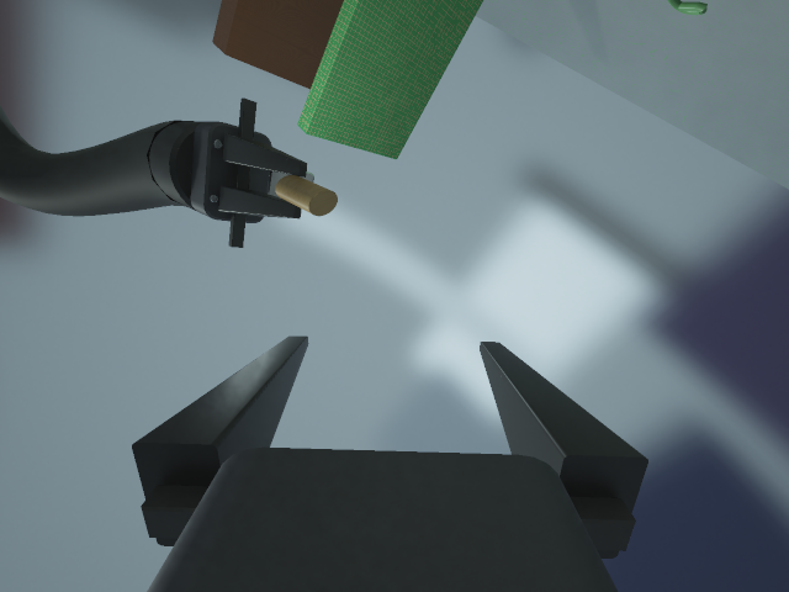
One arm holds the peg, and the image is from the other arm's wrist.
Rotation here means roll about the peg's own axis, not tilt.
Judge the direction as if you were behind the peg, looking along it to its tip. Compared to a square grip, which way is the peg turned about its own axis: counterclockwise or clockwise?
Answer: Clockwise

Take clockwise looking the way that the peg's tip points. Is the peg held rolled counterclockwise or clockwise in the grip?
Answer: Clockwise

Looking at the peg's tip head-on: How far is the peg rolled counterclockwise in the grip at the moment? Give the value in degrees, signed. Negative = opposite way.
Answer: +25.9
